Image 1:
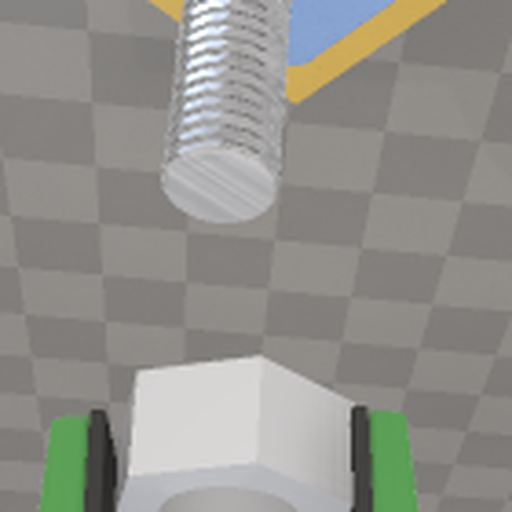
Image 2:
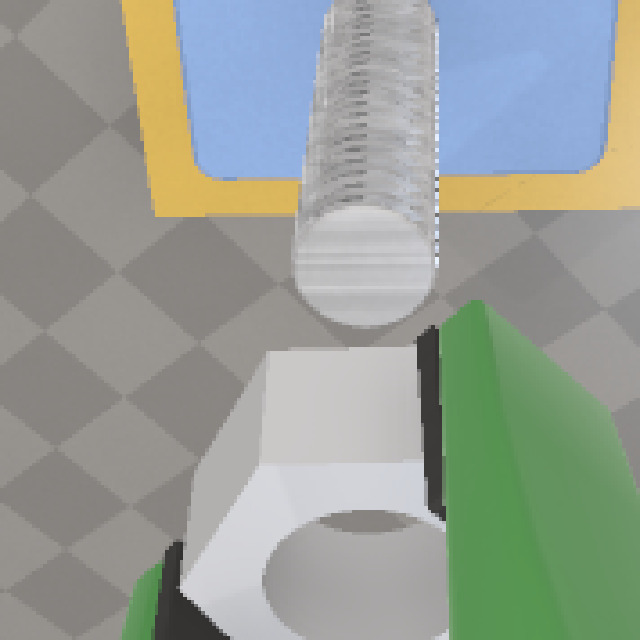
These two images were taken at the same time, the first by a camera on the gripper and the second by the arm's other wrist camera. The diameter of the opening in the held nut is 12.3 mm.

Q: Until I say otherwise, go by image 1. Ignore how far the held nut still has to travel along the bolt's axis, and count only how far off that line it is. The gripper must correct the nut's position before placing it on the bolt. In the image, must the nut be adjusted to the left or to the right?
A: To the left

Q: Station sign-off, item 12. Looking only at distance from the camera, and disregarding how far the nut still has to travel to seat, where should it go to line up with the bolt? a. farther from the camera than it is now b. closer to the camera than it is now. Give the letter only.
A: a

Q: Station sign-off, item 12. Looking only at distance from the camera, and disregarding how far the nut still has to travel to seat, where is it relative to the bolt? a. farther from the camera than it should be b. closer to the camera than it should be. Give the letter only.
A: b

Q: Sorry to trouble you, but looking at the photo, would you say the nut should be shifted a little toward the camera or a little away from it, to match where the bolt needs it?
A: away

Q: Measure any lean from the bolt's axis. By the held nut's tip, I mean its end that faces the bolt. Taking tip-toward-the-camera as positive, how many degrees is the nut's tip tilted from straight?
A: 2.0 degrees

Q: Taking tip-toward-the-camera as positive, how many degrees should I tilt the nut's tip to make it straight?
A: -2.0 degrees
